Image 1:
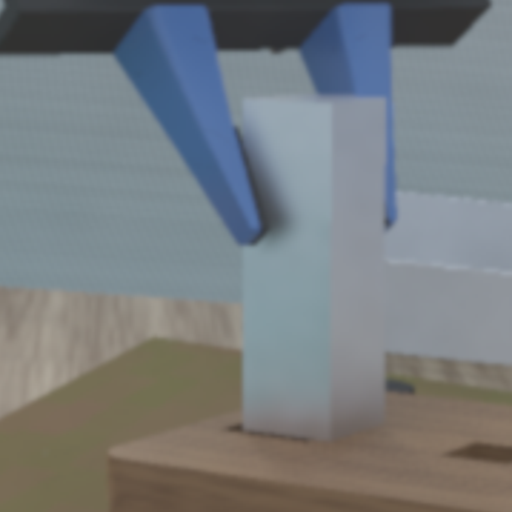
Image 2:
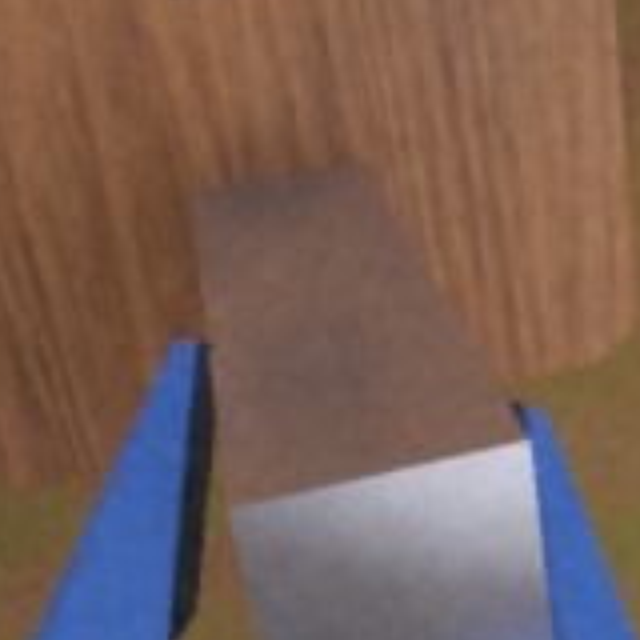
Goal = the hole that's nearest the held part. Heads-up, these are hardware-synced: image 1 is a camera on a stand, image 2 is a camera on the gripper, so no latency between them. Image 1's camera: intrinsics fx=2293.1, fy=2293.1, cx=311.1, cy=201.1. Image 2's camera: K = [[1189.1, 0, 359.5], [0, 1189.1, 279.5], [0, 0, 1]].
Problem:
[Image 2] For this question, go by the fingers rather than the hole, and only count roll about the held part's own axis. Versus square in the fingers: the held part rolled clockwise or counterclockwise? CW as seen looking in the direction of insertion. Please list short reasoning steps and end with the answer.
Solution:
Across its tip, its midline runs from (209, 274) to (376, 239)
Square in the fingers, that would run from (209, 239) to (374, 274)
So it's rolled about 26° counterclockwise
So: counterclockwise
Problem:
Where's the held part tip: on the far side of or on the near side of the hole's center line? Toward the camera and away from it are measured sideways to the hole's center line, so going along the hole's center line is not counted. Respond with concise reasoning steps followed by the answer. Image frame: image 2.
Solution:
Image 2: tip at (293, 256), hole at (300, 297)
Image 1: tip at (314, 426), hole at (291, 426)
Let g be the gap along the axis, d the offset away from image 2's camera, and s the offset to the right in image 2
s ≈ 0.7 mm
In image 2 it looks -5.5 mm out along the axis: 0.41 g + 0.91 d = -5.5
In image 1 it looks 0.0 mm out along the axis: 0.98 g + 0.09 d - 0.18 s = 0.0
Solving: g = 0.7 mm, d = -6.4 mm
So: near side
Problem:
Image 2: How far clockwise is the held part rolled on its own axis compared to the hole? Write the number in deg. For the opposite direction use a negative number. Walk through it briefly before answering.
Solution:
Across its tip, its midline runs from (209, 274) to (376, 239)
Matched to the hole, that would run from (209, 275) to (376, 238)
So it's rolled about 0°
So: 0
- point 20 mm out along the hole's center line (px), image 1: (291, 340)
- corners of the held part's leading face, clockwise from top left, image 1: (243, 429), (299, 413), (384, 423), (330, 441)
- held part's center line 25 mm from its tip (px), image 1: (314, 317)
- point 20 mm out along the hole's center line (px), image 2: (320, 360)
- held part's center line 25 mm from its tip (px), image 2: (318, 334)
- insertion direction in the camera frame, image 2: [-0.17, -0.37, 0.91]
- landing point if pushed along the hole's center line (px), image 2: (292, 255)
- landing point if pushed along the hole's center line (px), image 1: (314, 429)
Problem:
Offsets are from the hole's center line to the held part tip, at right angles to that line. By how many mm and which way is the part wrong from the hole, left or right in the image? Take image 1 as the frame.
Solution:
5.3 mm right
